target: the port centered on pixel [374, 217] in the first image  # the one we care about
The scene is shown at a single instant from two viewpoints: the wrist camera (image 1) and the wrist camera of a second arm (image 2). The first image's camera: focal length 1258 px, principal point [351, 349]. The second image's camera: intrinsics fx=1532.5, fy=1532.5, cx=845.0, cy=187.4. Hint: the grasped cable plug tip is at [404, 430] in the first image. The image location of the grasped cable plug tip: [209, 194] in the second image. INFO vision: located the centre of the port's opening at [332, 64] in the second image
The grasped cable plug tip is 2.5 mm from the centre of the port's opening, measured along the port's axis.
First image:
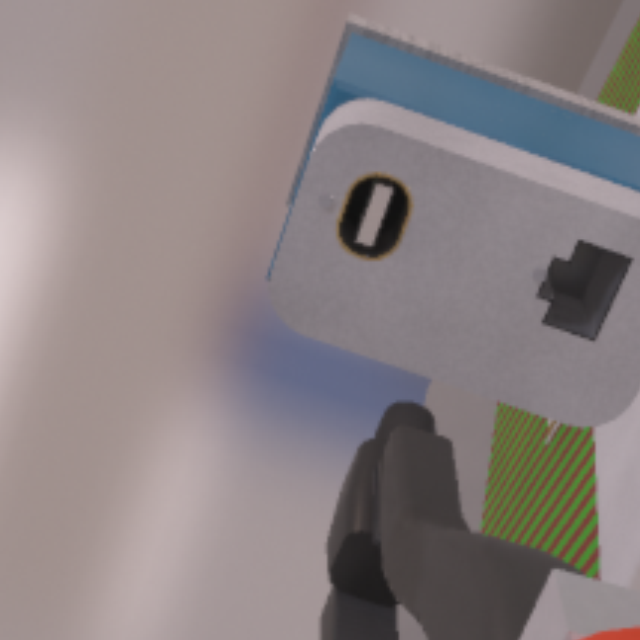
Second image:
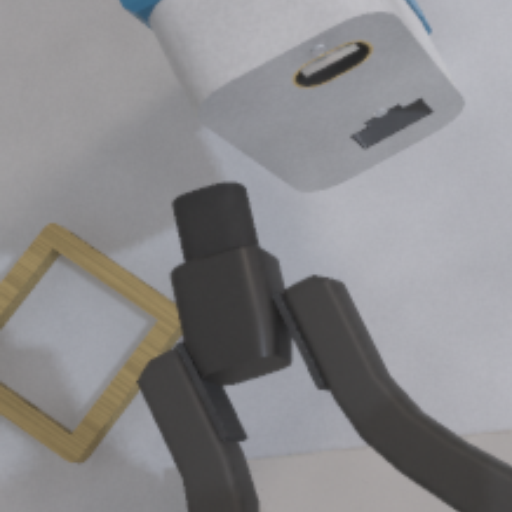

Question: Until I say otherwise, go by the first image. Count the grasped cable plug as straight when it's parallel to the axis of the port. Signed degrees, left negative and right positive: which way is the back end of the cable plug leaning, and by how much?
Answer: -5.3°
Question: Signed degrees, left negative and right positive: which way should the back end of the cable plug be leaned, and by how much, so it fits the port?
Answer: +5.3°
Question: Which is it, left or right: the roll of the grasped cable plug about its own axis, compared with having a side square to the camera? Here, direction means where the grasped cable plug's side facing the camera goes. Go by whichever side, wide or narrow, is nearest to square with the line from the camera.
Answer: Right
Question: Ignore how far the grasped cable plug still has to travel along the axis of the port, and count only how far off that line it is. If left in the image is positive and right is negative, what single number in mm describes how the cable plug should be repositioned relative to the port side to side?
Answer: +6.7 mm
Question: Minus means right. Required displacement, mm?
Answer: 6.7 mm
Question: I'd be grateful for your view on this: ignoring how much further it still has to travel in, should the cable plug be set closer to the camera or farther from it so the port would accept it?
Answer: closer
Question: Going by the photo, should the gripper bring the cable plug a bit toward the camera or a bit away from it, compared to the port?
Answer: A bit toward the camera, 30.0 mm.
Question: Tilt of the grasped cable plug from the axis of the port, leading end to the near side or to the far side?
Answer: Near side
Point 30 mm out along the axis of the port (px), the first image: [362, 294]
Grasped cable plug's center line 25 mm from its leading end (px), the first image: [378, 550]
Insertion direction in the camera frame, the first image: [0.06, -0.38, 0.92]
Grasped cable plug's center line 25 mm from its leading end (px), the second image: [243, 349]
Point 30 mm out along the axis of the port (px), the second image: [426, 237]
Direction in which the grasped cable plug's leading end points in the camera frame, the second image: [-0.31, -0.91, 0.27]
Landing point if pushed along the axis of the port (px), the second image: [202, 181]
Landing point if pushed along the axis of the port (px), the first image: [405, 422]
